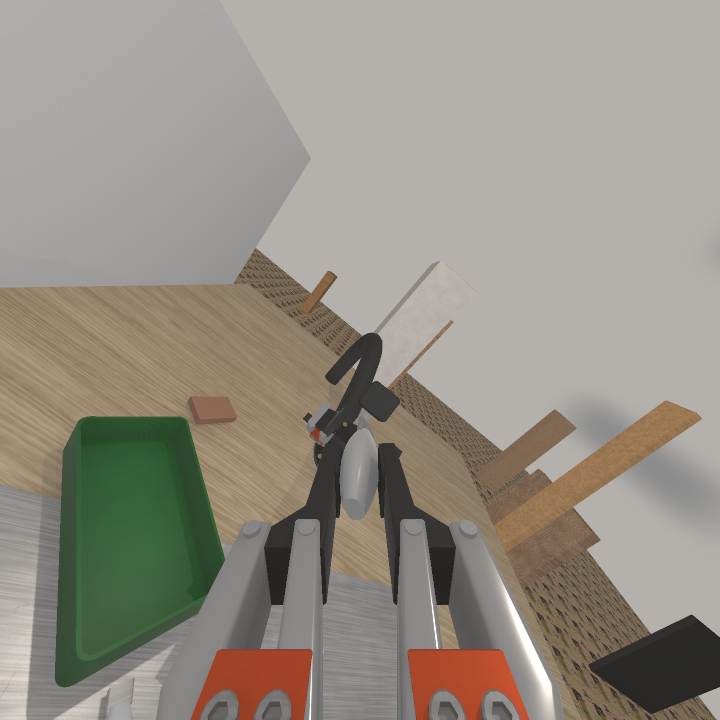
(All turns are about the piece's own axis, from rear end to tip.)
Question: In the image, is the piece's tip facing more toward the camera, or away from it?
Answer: away
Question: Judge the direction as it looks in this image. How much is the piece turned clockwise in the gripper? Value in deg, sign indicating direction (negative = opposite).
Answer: -28
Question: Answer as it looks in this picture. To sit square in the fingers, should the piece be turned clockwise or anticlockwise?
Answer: clockwise
